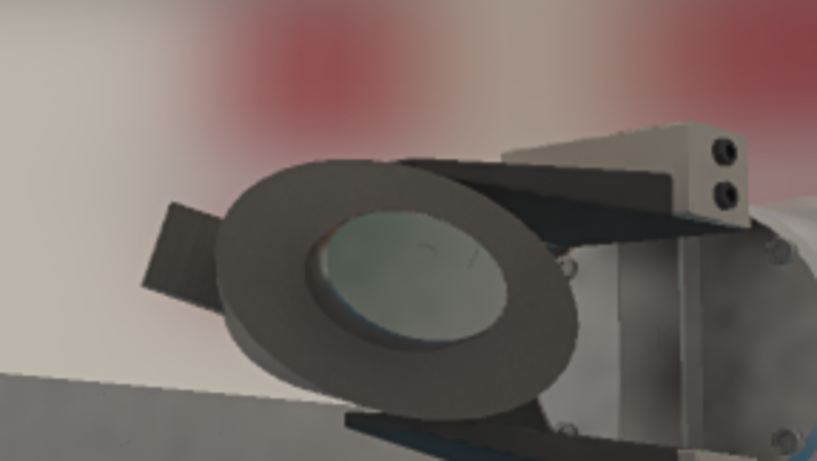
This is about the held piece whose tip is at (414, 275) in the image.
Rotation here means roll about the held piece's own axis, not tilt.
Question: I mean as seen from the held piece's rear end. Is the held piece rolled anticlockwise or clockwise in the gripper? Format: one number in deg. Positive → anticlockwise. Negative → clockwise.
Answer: 16
